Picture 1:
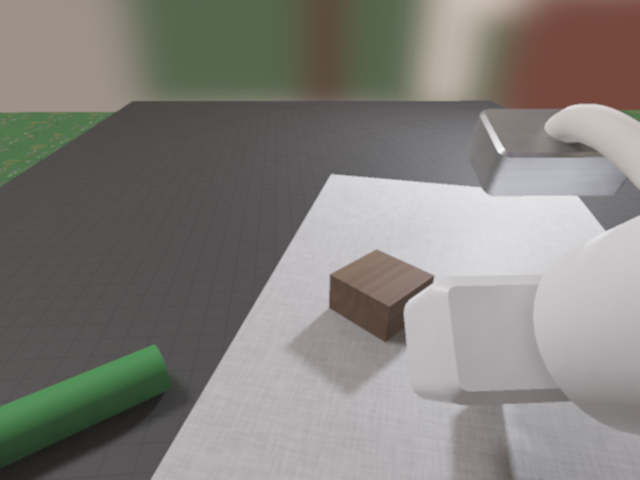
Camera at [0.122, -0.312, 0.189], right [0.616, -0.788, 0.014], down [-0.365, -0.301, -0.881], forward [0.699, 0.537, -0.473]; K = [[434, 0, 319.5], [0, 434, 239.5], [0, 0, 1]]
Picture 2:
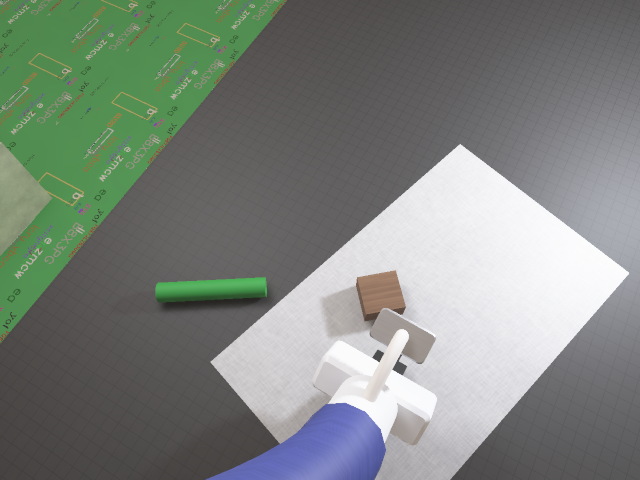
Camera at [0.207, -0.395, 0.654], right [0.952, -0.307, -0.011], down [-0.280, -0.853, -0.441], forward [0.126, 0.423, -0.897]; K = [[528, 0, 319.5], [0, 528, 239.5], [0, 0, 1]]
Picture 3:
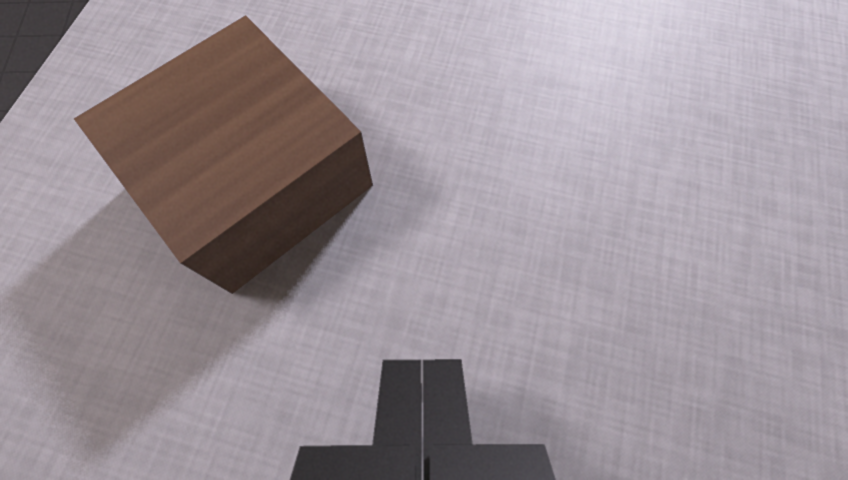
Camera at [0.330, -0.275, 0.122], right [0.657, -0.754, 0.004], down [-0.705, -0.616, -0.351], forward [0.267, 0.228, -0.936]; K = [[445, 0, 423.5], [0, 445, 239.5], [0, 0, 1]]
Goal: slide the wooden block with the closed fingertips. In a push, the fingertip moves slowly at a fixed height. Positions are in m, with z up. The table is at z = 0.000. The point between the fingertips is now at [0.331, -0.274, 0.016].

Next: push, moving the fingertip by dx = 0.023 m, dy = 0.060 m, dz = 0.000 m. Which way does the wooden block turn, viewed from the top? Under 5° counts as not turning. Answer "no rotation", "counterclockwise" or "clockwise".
counterclockwise
